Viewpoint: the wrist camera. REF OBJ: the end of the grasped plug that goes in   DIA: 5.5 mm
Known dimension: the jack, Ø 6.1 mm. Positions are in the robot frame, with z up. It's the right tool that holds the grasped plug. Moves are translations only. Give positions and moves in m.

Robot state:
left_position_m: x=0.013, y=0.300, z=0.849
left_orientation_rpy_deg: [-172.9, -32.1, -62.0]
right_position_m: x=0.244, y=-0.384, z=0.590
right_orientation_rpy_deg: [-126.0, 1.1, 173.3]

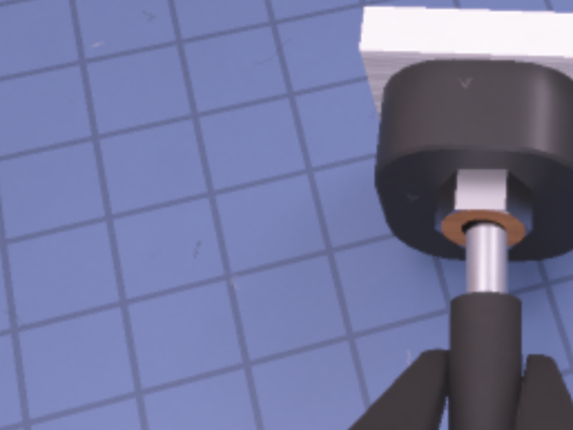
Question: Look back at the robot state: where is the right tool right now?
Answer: x=0.244, y=-0.384, z=0.590
